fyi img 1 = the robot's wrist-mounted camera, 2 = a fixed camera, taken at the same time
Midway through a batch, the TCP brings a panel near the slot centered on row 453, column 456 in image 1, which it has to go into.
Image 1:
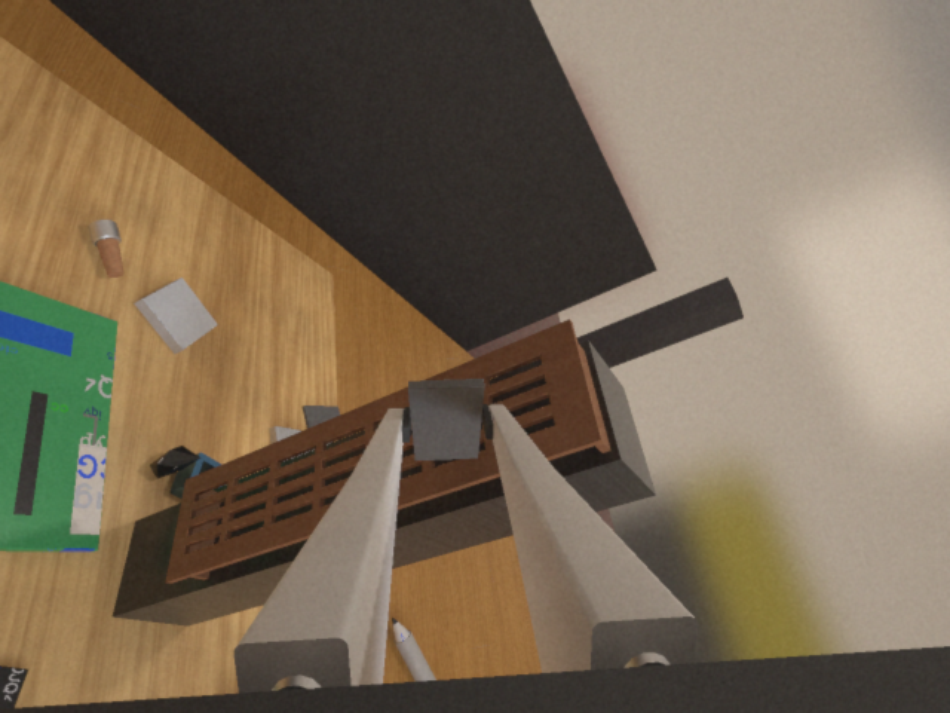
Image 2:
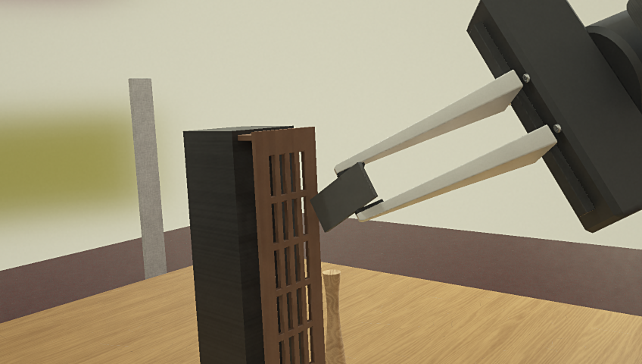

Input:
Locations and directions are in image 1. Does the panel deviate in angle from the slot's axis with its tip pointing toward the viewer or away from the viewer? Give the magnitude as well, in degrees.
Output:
away, 24°
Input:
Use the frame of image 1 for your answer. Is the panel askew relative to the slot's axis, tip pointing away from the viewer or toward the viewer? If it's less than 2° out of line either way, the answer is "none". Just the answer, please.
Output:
away
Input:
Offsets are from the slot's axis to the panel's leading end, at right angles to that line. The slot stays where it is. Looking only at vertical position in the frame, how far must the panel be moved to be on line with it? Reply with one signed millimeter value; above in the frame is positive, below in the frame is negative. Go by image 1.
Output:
+2.6 mm
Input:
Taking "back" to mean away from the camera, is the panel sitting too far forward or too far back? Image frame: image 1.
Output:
too far forward
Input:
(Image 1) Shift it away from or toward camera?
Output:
Away
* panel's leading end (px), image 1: (446, 455)
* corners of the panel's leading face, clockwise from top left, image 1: (415, 453), (477, 450), (477, 458), (415, 461)
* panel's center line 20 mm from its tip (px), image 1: (446, 427)
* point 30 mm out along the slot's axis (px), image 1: (408, 423)
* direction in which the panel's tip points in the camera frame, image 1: [-0.03, 0.60, 0.80]
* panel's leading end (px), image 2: (318, 216)
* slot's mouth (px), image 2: (305, 216)
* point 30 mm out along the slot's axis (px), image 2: (344, 220)
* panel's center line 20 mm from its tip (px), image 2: (339, 200)
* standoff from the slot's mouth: 7.5 mm
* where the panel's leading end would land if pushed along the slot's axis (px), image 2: (309, 214)
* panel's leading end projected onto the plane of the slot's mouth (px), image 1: (457, 462)
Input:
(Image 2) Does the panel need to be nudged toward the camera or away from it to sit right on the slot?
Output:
Toward it
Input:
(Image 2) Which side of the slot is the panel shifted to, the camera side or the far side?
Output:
The far side, 3.5 mm.
